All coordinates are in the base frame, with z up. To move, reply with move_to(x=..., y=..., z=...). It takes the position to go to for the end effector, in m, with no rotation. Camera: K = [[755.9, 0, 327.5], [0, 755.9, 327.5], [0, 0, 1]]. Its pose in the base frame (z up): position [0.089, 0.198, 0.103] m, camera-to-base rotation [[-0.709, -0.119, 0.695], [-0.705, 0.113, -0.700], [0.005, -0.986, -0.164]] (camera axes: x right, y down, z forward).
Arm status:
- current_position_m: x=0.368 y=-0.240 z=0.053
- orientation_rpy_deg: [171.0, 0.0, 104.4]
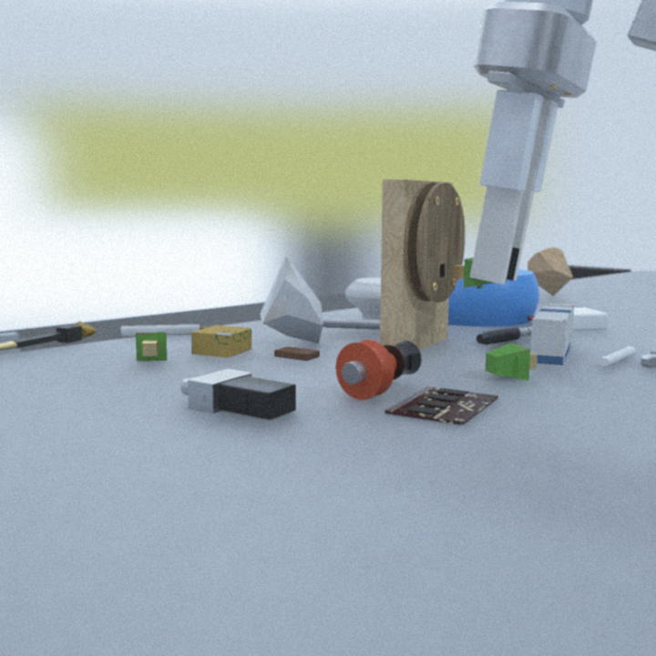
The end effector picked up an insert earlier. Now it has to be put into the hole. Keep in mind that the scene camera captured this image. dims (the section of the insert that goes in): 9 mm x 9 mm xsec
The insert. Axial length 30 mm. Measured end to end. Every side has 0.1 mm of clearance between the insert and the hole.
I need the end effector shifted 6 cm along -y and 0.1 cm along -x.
move_to(x=0.367, y=-0.300, z=0.053)
